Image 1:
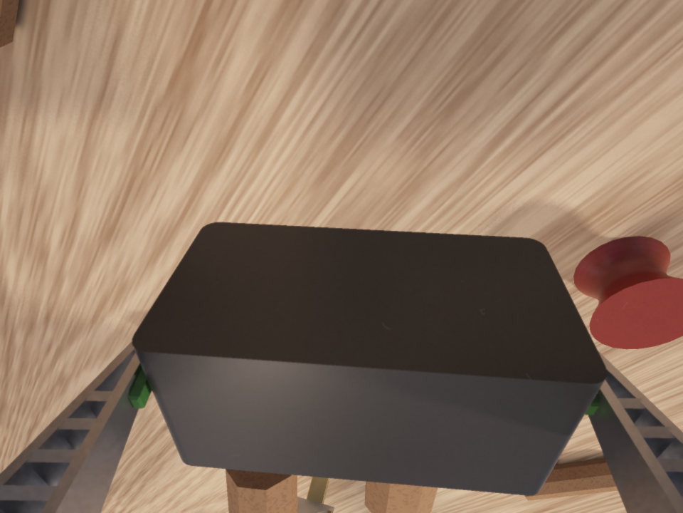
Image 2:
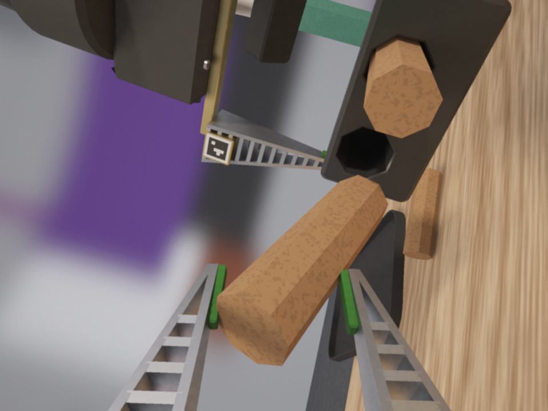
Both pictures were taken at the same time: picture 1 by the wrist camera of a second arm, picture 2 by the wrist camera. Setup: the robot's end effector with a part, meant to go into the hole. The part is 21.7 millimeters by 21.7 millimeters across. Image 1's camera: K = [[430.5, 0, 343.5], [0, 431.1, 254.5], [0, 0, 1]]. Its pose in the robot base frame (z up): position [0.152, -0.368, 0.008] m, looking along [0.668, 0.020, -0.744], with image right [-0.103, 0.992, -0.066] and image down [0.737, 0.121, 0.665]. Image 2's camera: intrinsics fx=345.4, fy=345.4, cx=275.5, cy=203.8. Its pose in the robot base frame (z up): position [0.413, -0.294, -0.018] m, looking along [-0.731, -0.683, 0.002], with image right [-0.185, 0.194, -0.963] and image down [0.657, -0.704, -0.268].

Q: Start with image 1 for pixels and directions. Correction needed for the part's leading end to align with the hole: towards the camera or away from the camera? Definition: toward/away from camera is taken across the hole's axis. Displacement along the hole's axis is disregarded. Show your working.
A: Image 1: tip at (261, 461), hole at (270, 415)
Image 2: tip at (360, 201), hole at (364, 154)
Let g be the gap along the axis, d the offset away from image 1's camera, and s the offset to the right in image 1
s ≈ -5.1 mm
In image 1 it looks 13.6 mm out along the axis: 0.56 g - 0.83 d - 0.03 s = 13.6
In image 2 it looks 19.3 mm out along the axis: 0.44 g + 0.55 d - 0.72 s = 19.3
Solving: g = 30.3 mm, d = 4.2 mm
Final answer: towards
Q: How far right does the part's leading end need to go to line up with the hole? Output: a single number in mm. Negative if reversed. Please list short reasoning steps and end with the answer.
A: Tip at (261, 461), hole at (270, 415)
Gap along the axis ≈ 30.5 mm
Pushed straight in, it lands at (250, 407)
Its miss has a component of 18.5 px left
Scale that way ≈ 3.61 px/mm
Offset = 18.5 / 3.61 = 5.1 mm
Final answer: 5.1
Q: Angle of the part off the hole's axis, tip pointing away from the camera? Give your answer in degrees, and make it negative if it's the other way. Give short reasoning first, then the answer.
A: Tip at (261, 461)
10 mm back along its center line: (263, 485)
If it were straight, that would be at (265, 476)
The difference has a component of 8.5 px towards the camera
At about 2.88 px/mm, that's 8.5 / 2.88 = 3.0 mm
Its rear end leans asin(3.0 / 10) = 17° that way, so its tip points away from the camera
Final answer: 17
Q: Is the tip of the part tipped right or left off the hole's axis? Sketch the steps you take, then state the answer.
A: Tip at (261, 461)
10 mm back along its center line: (263, 485)
If it were straight, that would be at (265, 476)
The difference has a component of 3.5 px left
At about 3.06 px/mm, that's 3.5 / 3.06 = 1.1 mm
Its rear end leans asin(1.1 / 10) = 6° that way, so its tip points right
Final answer: right
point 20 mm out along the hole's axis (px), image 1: (276, 452)
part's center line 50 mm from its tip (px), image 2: (302, 268)
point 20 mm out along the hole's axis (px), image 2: (362, 175)
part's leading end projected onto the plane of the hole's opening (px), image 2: (363, 166)
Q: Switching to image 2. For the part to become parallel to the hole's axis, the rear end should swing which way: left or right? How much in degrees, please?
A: right, 18°
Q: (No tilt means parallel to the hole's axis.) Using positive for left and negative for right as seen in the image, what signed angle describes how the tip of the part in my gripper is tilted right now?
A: -18°
